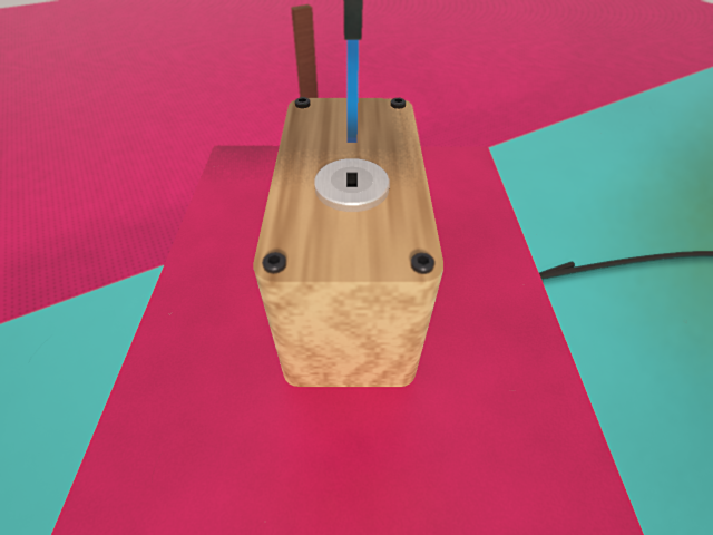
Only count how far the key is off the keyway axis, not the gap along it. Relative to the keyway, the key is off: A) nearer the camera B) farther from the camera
B
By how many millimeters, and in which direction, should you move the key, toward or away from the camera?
4 mm toward the camera
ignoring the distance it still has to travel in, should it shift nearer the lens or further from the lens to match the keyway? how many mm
nearer the lens, 4 mm
